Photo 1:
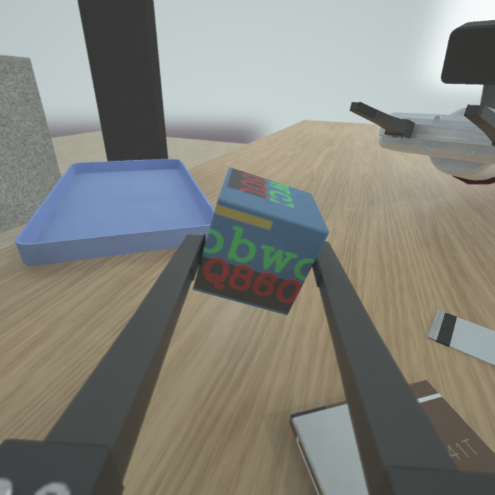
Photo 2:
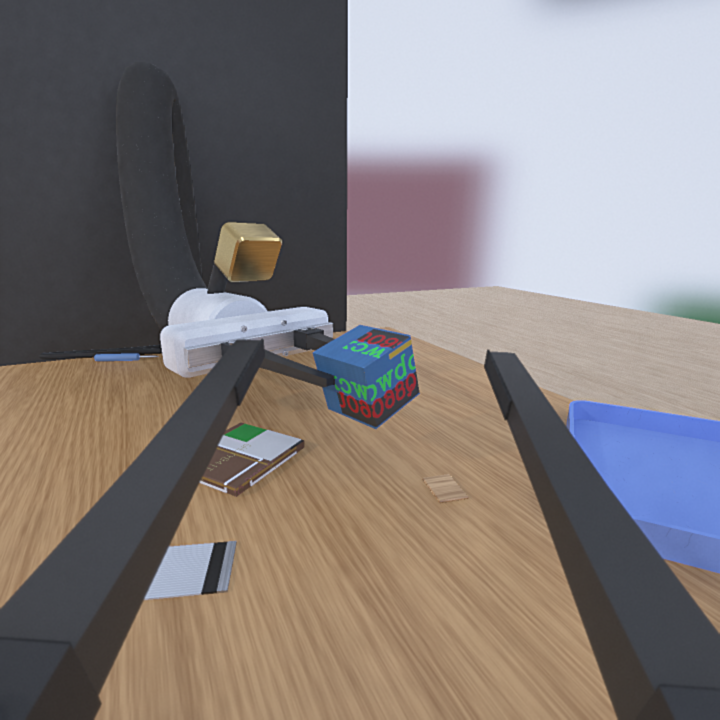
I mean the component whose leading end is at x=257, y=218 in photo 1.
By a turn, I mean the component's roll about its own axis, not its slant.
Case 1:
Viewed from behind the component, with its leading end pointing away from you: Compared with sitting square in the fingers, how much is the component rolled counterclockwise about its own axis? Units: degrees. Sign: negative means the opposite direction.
-16
